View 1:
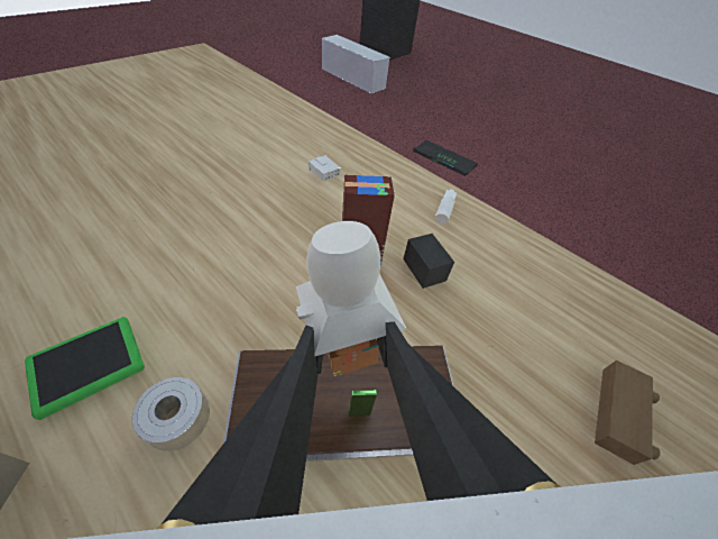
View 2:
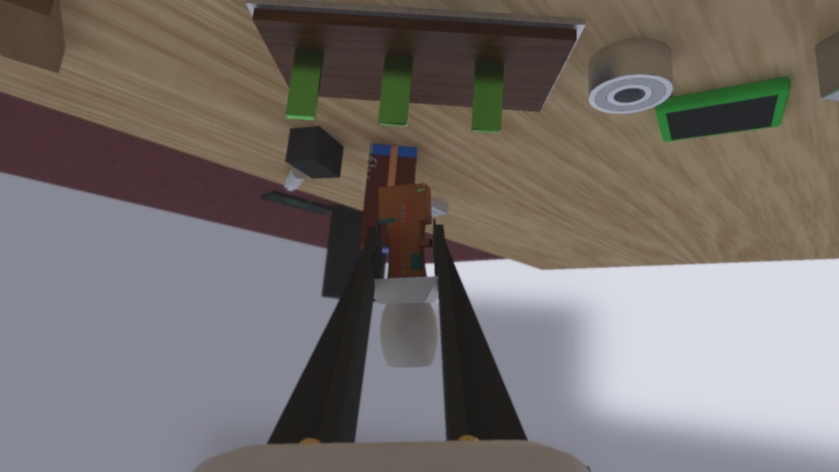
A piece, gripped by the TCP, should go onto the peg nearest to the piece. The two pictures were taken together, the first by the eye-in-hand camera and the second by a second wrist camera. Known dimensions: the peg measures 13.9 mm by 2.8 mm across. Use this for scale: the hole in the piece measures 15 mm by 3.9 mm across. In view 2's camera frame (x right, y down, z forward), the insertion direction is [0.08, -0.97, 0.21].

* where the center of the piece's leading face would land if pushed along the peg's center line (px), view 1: (349, 383)
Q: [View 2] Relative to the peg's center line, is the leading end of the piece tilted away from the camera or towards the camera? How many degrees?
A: towards, 3°
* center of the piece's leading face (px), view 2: (404, 187)
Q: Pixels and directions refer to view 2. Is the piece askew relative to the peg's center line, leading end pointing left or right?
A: left
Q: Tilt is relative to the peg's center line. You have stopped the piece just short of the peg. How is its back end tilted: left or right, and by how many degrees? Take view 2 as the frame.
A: Right, 7°
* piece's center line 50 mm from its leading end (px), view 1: (347, 297)
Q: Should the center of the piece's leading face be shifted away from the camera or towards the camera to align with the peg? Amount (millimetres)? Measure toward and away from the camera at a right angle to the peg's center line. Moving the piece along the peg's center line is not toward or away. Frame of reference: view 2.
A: towards, 4.8 mm
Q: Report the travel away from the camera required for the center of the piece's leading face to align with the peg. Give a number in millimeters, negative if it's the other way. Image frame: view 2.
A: -4.8
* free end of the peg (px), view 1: (364, 392)
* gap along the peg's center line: 29.1 mm
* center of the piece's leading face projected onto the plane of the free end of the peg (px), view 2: (409, 131)
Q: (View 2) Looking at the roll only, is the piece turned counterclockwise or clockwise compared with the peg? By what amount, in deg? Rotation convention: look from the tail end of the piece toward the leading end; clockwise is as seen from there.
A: counterclockwise, 13°
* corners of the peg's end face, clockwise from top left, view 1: (353, 391), (375, 390), (375, 392), (353, 393)
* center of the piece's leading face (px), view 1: (353, 359)
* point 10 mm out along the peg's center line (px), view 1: (366, 385)
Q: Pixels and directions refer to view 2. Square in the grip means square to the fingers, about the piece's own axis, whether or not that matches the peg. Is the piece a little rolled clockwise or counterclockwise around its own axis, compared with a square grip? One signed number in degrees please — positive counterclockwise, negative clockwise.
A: 13
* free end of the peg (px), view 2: (392, 124)
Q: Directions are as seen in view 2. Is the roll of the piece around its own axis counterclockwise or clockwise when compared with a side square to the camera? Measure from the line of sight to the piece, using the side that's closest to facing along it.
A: counterclockwise
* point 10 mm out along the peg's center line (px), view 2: (390, 144)
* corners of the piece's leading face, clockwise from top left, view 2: (378, 187), (425, 182), (431, 188), (385, 192)
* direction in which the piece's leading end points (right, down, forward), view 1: [0.03, 0.69, 0.72]
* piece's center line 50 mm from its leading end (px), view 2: (407, 293)
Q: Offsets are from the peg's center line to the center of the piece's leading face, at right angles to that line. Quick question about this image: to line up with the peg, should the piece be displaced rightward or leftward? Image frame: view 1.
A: It should be displaced rightward.
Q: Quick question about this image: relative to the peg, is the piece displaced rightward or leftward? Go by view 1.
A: It's displaced leftward.
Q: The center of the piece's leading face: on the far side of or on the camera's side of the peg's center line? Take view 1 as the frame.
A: far side
